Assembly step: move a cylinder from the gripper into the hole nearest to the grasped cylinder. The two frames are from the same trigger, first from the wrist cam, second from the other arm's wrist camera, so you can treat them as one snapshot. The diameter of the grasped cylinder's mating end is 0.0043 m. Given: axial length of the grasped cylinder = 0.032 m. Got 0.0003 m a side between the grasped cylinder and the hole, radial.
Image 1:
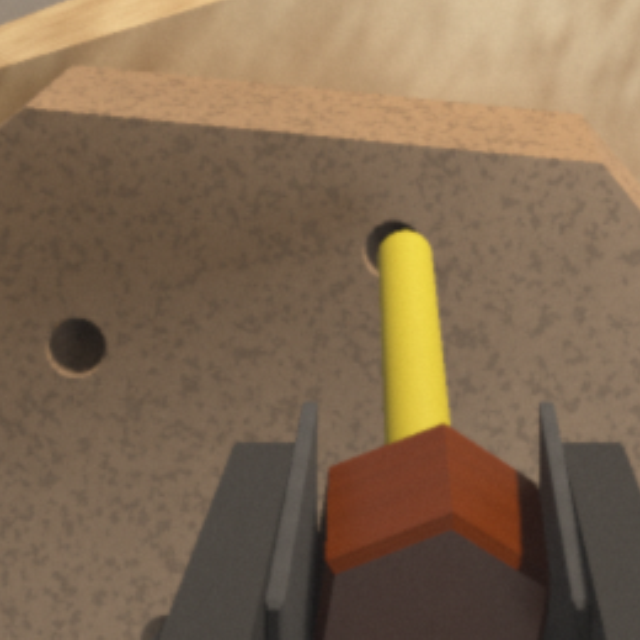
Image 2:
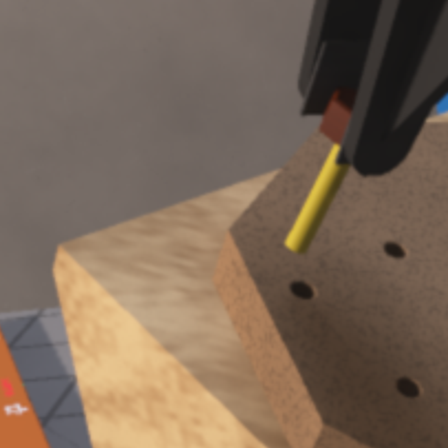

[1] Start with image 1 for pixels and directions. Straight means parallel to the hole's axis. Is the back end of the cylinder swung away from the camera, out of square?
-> Yes
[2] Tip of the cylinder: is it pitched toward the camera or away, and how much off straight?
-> Toward, 11°
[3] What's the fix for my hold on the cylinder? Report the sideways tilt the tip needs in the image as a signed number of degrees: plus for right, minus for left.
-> 4°
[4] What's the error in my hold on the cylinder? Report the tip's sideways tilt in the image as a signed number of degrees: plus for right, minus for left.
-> -4°
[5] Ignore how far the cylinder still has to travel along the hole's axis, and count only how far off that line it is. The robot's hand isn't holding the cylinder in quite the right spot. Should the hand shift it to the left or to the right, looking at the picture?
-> It should shift it to the left.
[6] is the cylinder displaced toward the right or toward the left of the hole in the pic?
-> toward the right
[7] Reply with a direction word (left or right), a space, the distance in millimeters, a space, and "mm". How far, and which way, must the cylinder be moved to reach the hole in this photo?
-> left 1.0 mm
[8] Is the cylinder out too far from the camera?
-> No
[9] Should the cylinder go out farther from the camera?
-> Yes
